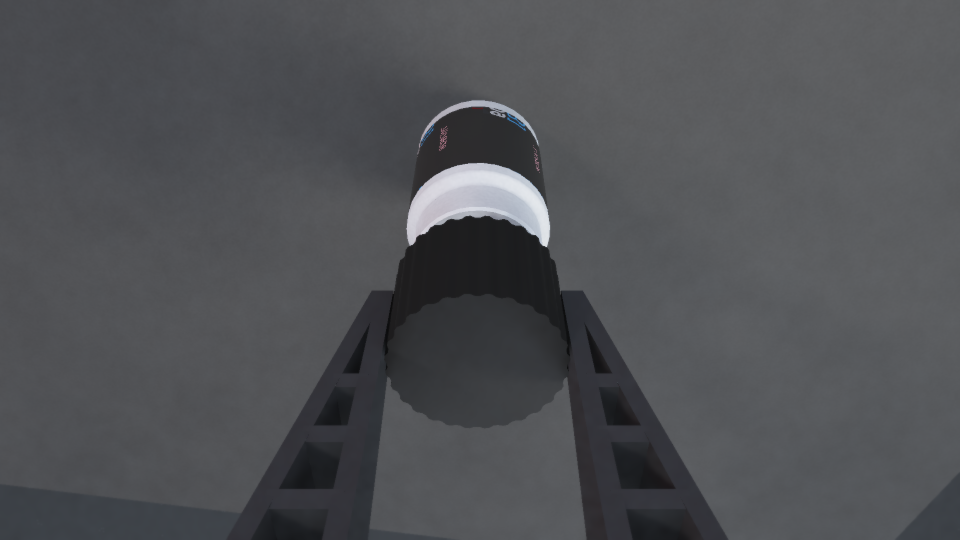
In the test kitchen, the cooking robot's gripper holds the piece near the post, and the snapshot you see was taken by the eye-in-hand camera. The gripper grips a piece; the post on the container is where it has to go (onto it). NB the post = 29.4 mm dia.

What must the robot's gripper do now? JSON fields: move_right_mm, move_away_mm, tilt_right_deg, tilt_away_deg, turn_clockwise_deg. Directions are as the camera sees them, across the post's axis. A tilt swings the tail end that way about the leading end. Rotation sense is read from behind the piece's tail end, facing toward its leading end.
{"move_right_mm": 0.1, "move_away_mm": -0.3, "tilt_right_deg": 0, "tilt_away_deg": 0, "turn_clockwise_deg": 0}

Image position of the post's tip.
[478, 264]

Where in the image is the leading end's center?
[477, 283]

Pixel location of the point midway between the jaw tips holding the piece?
[477, 300]

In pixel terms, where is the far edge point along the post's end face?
[477, 312]

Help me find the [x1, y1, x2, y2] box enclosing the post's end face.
[414, 211, 541, 312]

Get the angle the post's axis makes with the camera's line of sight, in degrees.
36

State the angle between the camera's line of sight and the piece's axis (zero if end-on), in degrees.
38

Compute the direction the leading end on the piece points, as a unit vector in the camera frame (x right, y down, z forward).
[0.00, -0.59, 0.81]

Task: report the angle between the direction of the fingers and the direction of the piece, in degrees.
0

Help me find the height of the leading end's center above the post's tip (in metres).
0.0066

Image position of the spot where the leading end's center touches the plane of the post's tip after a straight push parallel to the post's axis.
[477, 265]

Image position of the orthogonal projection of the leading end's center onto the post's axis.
[477, 282]

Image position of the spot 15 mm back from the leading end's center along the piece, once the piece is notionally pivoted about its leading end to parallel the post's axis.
[476, 330]
